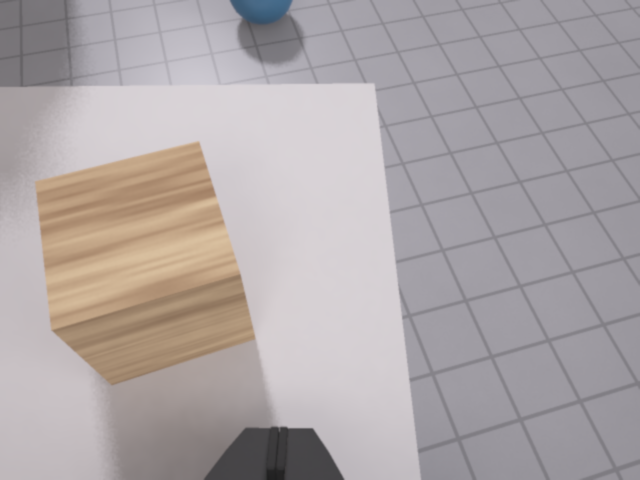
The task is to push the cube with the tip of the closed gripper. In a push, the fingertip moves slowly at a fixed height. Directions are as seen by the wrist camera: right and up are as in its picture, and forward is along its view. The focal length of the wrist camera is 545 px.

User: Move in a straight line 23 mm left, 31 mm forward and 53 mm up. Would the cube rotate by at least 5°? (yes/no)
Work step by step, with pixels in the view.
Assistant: The push goes from [279, 449] to [219, 257].
In the view, it goes mostly up.
The center of mass is at [154, 266]. Projected to the push's height, it's at [163, 284].
The push's line passes right of the center of mass.
Pushing up, right of the center of mass, turns it counterclockwise.
Answer: yes
